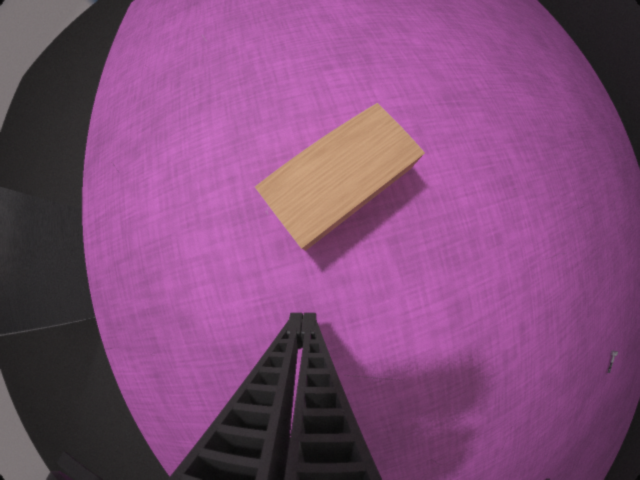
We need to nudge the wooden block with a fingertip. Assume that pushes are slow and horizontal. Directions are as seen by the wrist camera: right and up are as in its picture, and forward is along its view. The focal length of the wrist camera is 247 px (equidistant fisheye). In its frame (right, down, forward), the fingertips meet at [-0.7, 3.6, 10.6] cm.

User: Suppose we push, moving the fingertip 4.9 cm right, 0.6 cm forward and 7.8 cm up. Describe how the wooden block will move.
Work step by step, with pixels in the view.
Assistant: The push goes from [303, 320] to [404, 154].
In the view, it goes mostly up.
The center of mass is at [342, 174].
The push's line passes right of the center of mass.
Pushing up, right of the center of mass, turns it counterclockwise.
Answer: It slides, and turns counterclockwise by about 15° (seen from above).

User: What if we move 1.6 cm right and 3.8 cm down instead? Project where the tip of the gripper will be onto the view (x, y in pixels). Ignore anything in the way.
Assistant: [336, 389]

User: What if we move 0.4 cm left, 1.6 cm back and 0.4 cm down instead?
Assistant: [290, 342]
